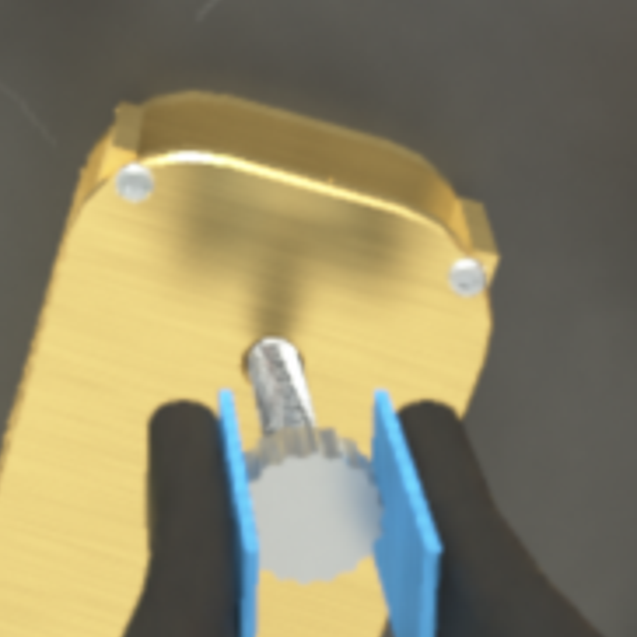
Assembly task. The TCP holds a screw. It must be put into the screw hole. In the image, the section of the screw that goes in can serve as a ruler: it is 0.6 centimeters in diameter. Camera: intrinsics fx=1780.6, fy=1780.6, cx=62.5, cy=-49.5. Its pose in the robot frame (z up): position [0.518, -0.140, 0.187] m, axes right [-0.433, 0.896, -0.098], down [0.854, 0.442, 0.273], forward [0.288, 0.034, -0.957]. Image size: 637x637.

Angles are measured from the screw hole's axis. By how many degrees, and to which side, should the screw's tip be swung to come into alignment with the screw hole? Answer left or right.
6 degrees, right
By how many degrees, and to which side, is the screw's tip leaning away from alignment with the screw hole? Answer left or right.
6 degrees, left
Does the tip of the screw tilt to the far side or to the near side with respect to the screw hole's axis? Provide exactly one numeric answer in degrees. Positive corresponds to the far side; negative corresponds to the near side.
0
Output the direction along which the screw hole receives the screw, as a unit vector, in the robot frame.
[0.00, 0.00, -1.00]
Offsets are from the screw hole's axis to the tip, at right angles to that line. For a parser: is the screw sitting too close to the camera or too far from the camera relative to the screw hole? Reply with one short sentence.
It is too close to the camera.
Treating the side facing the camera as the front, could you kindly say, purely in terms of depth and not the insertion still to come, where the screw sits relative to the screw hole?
In front of it
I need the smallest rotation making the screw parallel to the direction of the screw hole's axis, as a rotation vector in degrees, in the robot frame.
[5, 2, 0]
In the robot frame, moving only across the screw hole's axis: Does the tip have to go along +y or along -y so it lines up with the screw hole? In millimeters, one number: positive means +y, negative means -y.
1.4
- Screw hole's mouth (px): (272, 366)
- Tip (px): (273, 361)
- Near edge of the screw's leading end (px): (273, 338)
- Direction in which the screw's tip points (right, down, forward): [0.00, -0.28, 0.96]
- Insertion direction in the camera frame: [0.10, -0.27, 0.96]
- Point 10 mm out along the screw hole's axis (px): (273, 411)
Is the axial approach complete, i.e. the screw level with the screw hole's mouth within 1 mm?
No
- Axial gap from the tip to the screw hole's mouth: 4.6 mm
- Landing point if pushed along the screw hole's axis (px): (273, 341)
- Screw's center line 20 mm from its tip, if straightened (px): (276, 458)
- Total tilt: 6 degrees
